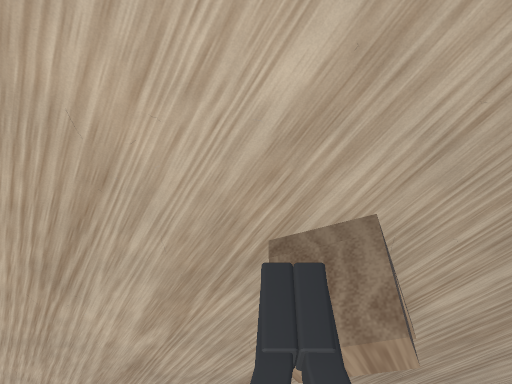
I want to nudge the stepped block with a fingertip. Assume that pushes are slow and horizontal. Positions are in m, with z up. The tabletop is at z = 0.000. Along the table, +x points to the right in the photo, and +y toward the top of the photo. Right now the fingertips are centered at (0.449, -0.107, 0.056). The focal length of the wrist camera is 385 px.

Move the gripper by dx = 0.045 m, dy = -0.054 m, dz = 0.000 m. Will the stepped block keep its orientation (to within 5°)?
No

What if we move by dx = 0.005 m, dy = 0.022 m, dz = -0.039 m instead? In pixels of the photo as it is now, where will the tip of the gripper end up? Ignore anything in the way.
(304, 142)

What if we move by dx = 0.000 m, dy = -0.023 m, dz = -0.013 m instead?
(285, 277)
